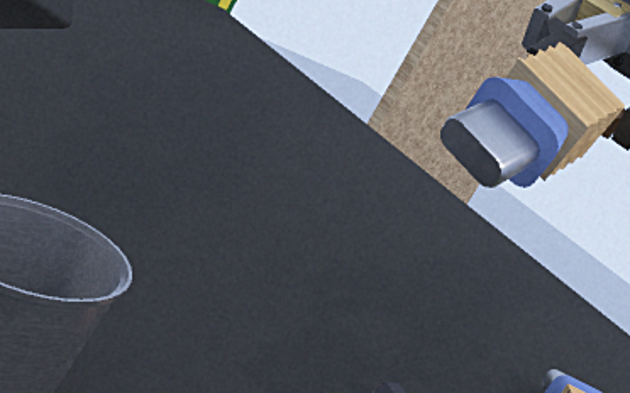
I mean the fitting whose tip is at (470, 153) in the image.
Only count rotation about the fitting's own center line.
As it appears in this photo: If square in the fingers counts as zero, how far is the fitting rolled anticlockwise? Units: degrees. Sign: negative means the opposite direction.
-12.4

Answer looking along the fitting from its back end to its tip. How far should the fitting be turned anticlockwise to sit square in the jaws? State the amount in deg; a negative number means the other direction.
-12.4
